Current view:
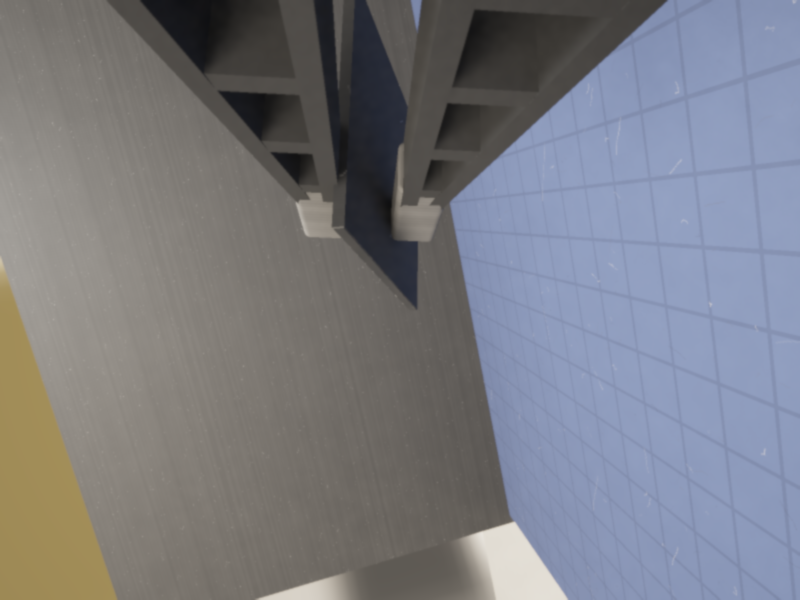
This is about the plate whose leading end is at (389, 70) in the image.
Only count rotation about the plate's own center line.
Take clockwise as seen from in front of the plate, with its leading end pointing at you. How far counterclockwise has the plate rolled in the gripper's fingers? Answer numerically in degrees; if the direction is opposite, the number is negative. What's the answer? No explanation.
-18
